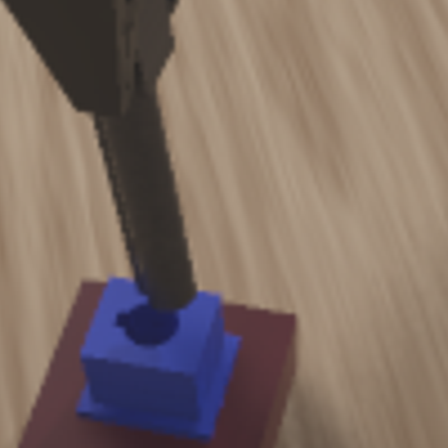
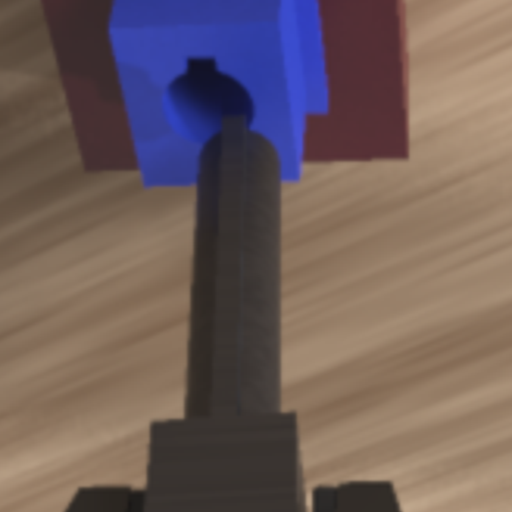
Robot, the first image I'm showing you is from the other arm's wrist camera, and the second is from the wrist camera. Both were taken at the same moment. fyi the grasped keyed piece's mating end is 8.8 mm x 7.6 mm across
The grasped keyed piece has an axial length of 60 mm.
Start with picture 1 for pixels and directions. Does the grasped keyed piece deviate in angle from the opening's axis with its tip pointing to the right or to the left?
right
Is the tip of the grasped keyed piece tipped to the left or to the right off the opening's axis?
right
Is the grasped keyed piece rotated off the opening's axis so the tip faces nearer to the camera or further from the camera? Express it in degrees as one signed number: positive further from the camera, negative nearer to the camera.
-6
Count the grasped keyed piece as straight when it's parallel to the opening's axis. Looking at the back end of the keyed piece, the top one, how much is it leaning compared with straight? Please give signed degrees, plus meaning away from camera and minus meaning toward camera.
+6°
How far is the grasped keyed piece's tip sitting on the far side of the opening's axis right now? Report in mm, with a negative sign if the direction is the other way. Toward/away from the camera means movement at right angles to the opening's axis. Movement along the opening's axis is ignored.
1.5
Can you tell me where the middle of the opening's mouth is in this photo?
[151, 323]
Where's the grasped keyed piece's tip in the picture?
[172, 295]
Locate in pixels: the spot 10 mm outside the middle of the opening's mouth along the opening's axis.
[144, 283]
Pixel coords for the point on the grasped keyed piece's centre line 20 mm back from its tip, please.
[150, 198]
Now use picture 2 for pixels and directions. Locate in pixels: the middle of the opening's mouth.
[208, 108]
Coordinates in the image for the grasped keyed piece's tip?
[239, 161]
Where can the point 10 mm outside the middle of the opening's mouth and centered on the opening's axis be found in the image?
[199, 176]
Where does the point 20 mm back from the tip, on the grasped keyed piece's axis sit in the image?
[236, 290]
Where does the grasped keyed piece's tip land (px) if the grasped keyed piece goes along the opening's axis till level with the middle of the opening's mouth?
[242, 132]
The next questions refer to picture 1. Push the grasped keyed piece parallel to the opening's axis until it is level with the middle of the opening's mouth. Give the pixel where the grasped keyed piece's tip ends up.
[174, 312]
